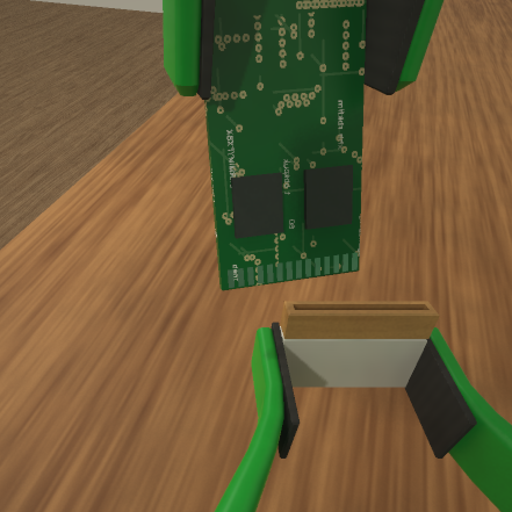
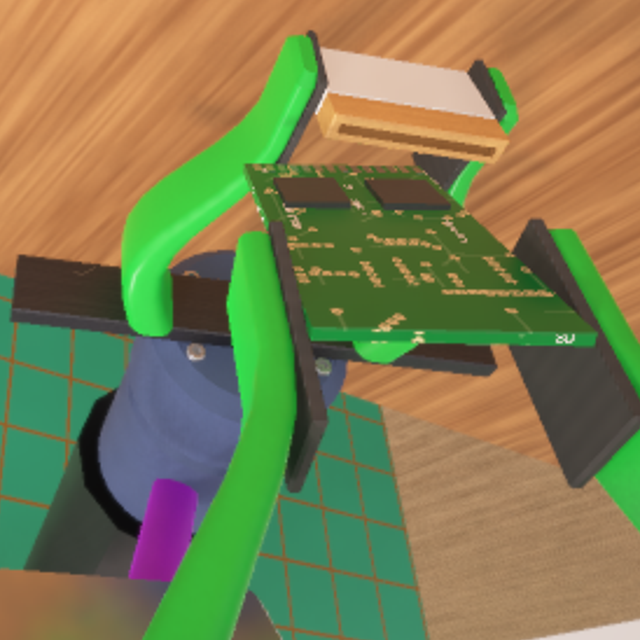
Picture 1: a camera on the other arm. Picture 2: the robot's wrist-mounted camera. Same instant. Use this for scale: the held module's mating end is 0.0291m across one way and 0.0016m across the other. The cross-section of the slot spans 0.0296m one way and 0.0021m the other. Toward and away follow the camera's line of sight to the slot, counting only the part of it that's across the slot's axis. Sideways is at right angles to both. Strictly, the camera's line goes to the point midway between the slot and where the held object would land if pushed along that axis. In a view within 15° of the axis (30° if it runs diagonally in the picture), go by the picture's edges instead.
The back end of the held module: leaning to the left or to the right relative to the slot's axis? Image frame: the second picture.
right
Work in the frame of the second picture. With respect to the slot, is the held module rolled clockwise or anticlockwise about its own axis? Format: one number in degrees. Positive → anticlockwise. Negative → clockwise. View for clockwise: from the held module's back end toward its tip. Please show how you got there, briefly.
Across its tip, its midline runs from (243, 167) to (417, 170)
Matched to the slot, that would run from (245, 152) to (414, 185)
So it's rolled about 11° anticlockwise
Answer: 11
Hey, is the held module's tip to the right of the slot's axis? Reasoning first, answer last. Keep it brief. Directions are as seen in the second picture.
Tip at (330, 169), slot at (418, 140)
Gap along the axis ≈ 8.7 mm
Pushed straight in, it lands at (319, 138)
Its miss has a component of 89.7 px to the left
Scale that way ≈ 6.0 px/mm
Offset = 89.7 / 6.0 = 15.0 mm
Answer: no
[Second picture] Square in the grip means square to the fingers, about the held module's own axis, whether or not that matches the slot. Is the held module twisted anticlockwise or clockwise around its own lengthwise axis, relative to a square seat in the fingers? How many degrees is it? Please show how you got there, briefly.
Across its tip, its midline runs from (243, 167) to (417, 170)
Square in the fingers, that would run from (243, 168) to (418, 169)
So it's rolled about 1° clockwise
Answer: 1° clockwise
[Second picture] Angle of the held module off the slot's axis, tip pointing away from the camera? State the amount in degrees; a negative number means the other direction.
19
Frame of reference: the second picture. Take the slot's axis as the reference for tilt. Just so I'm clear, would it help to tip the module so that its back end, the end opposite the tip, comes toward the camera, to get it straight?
No
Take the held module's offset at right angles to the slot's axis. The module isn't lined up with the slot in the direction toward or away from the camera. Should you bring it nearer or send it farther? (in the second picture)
Farther
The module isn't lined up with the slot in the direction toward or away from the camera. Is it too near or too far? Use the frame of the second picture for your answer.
Too near
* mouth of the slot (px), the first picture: (360, 307)
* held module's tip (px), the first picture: (290, 280)
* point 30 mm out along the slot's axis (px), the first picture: (404, 170)
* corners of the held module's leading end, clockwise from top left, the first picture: (220, 289), (354, 269), (359, 271), (222, 291)
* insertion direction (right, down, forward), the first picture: [0.00, 0.79, 0.61]
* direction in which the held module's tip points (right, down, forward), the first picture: [0.10, 0.95, 0.31]
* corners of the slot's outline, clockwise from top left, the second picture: (341, 123), (498, 148), (492, 157), (336, 133)
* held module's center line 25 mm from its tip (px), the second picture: (371, 225)
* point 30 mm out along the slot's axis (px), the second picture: (477, 261)
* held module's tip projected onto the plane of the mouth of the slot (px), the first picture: (284, 314)
